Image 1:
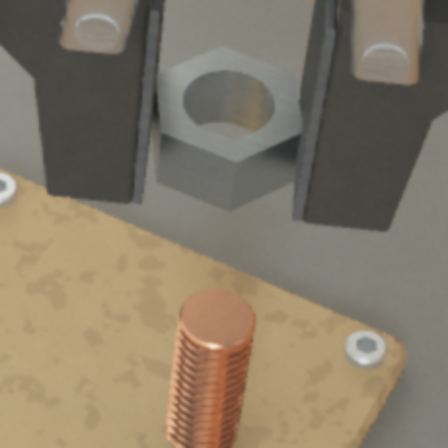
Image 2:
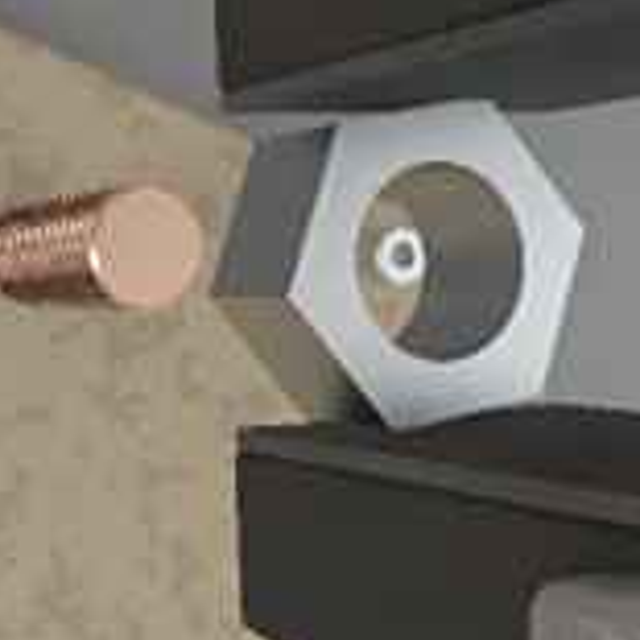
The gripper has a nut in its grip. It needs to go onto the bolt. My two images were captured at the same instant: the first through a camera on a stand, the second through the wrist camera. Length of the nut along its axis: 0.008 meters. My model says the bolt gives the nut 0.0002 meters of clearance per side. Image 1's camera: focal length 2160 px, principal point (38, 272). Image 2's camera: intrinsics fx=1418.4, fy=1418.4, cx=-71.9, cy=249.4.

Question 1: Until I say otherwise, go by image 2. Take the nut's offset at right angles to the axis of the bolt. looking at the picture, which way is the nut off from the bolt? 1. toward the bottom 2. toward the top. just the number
1
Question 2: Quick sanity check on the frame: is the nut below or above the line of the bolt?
Below
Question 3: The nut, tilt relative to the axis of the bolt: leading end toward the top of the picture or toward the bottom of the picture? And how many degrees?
0°
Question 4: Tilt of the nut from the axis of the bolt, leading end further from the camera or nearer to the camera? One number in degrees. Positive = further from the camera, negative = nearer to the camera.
0
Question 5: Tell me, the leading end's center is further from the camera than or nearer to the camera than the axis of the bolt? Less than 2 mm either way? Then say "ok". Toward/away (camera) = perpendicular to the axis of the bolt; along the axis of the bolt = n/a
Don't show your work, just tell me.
ok
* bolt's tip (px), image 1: (217, 317)
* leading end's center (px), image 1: (221, 154)
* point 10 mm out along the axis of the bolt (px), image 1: (225, 265)
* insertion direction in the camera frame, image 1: [-0.03, 0.65, 0.76]
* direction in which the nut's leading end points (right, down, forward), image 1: [-0.03, 0.65, 0.76]
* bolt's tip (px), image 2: (148, 245)
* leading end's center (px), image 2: (346, 265)
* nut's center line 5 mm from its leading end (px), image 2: (400, 263)
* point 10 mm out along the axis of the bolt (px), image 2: (213, 240)
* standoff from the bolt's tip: 27.8 mm
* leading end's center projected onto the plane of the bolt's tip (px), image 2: (132, 273)
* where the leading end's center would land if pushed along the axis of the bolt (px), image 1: (201, 306)
